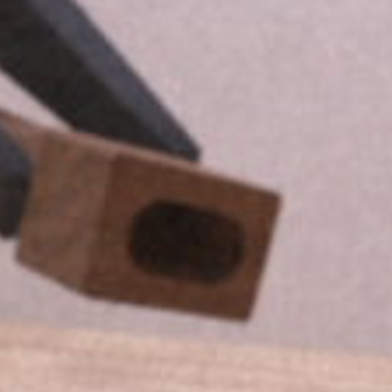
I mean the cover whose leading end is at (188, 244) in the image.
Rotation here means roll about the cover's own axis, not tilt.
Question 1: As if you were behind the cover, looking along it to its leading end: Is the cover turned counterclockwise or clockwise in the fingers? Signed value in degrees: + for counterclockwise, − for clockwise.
18.8

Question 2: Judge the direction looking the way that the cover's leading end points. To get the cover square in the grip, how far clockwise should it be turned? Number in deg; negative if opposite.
18.8
